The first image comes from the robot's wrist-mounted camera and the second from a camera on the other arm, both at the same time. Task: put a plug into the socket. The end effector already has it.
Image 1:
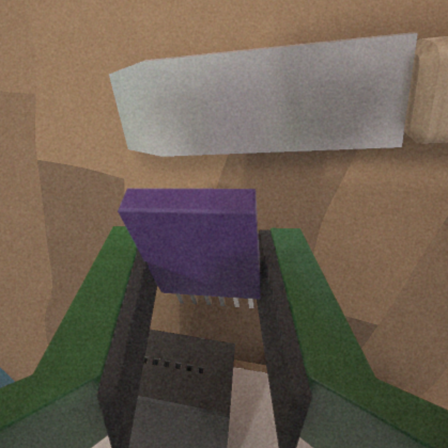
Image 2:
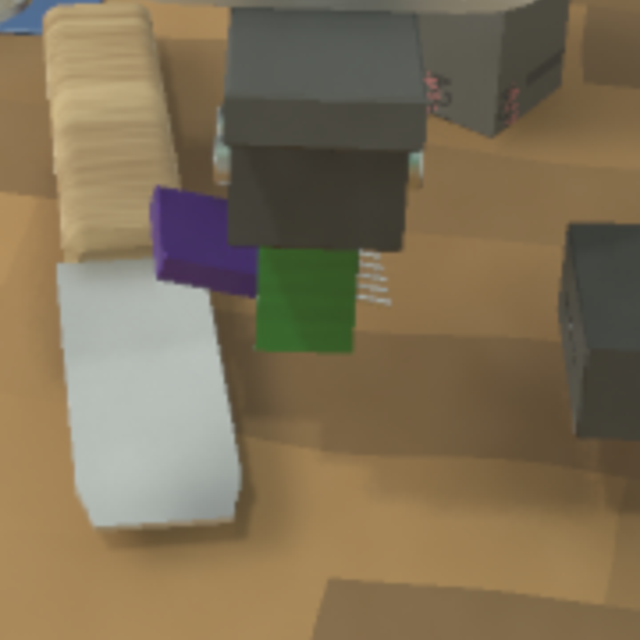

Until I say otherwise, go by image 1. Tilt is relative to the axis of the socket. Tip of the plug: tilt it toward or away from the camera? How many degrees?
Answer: Toward, 15°

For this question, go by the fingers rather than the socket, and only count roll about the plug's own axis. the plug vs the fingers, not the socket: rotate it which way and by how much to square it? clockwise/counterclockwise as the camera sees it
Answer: counterclockwise, 6°

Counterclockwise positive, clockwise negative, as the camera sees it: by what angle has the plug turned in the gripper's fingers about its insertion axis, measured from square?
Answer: -6°

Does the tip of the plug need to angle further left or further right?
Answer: Further left

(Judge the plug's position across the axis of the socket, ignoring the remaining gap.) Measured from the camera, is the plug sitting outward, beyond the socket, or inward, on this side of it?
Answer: Inward

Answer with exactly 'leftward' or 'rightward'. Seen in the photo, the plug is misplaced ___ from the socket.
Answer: rightward

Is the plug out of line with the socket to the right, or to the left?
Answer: right
